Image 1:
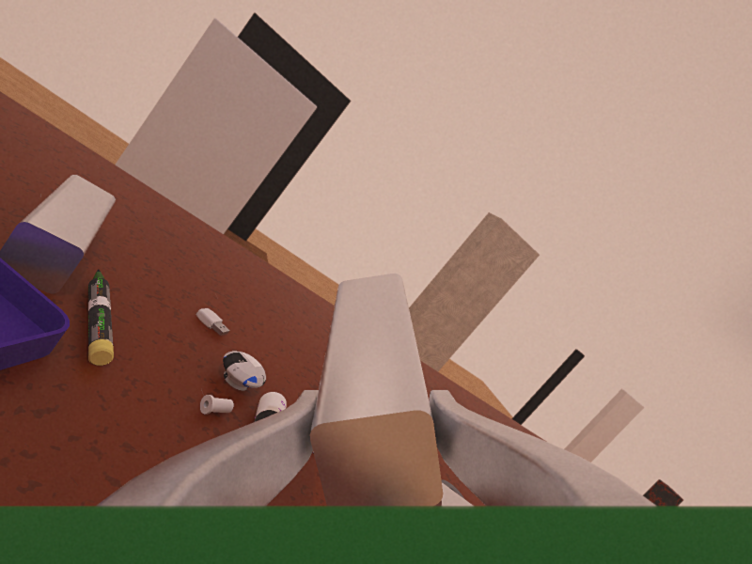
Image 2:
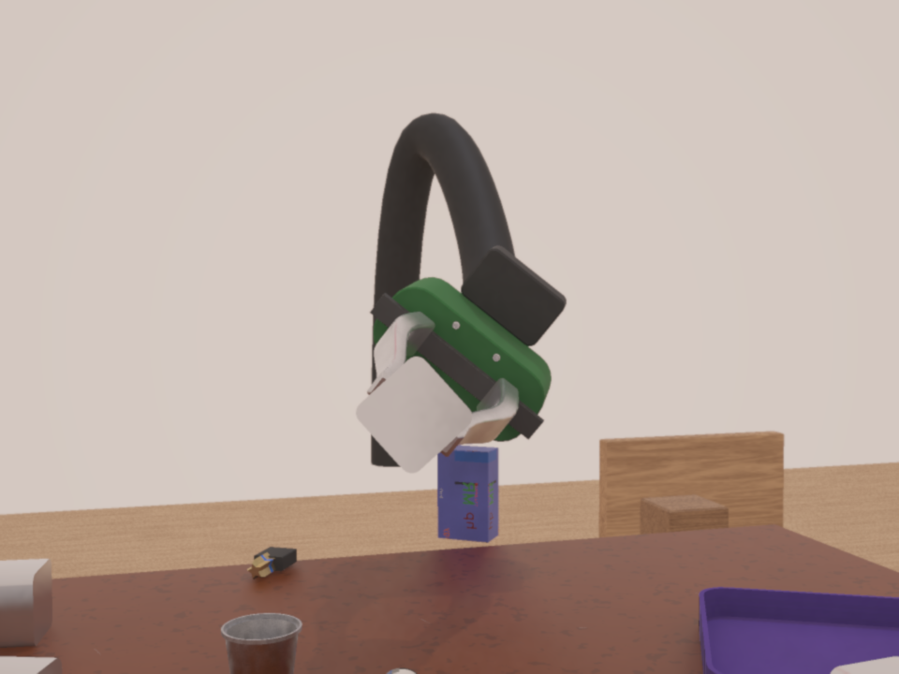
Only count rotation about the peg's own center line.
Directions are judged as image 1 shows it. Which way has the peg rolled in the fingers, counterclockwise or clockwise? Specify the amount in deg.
counterclockwise, 8.9 deg

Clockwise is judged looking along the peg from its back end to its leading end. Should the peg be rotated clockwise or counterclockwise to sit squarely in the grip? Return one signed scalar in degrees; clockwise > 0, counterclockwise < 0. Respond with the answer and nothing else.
+8.9

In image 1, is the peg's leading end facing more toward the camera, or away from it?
away

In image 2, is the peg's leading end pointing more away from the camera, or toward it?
toward

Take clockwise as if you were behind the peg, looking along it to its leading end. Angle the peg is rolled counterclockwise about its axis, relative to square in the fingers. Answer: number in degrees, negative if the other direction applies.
+8.9

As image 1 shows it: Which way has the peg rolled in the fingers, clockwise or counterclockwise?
counterclockwise
